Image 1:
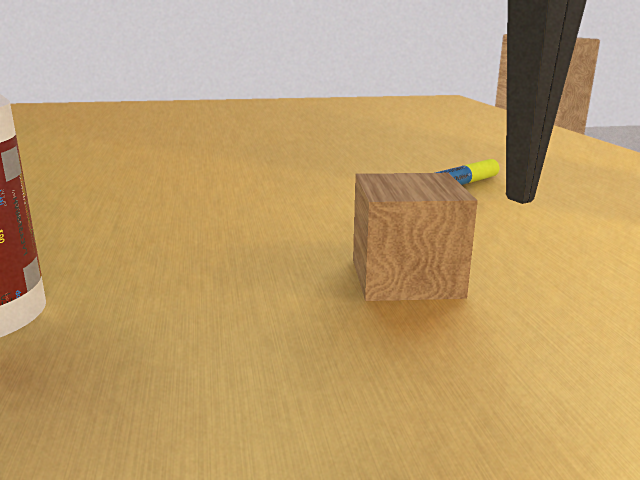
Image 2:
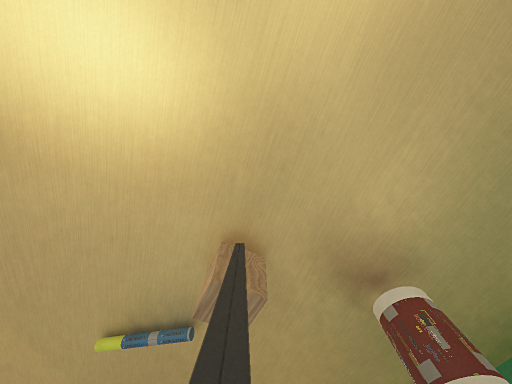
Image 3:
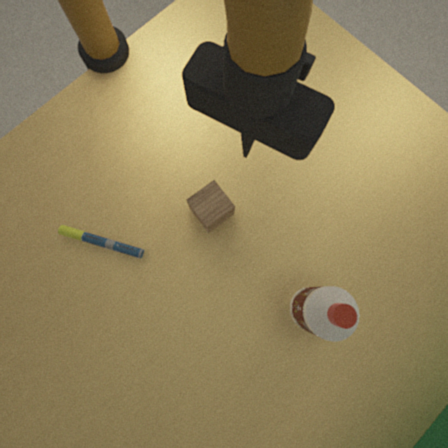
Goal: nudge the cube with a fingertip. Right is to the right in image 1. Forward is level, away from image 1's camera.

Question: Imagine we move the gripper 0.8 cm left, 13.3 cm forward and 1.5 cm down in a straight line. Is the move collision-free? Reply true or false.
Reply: true
